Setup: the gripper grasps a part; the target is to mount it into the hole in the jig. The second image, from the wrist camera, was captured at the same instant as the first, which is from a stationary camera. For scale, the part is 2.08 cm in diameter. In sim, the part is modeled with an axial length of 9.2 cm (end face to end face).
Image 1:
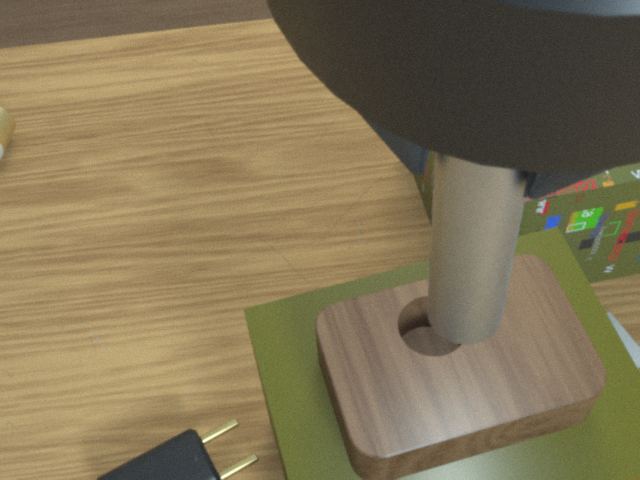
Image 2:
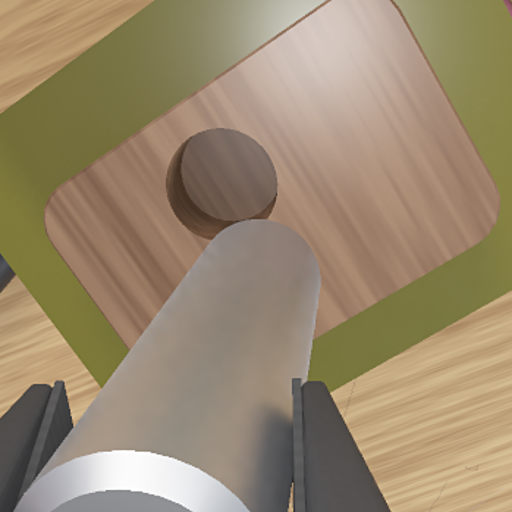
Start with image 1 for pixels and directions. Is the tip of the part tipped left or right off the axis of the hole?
Right

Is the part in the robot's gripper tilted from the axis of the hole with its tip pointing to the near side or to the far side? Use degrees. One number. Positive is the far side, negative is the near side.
-0.8

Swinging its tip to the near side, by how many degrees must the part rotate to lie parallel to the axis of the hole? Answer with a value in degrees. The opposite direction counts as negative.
-0.8

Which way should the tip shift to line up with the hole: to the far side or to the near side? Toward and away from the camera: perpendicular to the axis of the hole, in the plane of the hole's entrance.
Far side

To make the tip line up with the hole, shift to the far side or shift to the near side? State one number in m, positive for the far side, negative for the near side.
+0.011
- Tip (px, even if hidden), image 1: (464, 315)
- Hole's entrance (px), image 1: (432, 325)
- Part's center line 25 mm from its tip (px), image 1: (470, 265)
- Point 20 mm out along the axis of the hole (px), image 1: (437, 292)
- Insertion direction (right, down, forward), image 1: [0.04, 0.58, 0.82]
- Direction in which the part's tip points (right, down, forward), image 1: [0.08, 0.59, 0.80]
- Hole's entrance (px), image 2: (221, 186)
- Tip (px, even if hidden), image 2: (260, 277)
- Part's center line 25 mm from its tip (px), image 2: (242, 320)
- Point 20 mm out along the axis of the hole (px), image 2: (210, 204)
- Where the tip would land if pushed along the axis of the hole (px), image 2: (268, 240)
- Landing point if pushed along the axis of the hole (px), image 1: (454, 361)
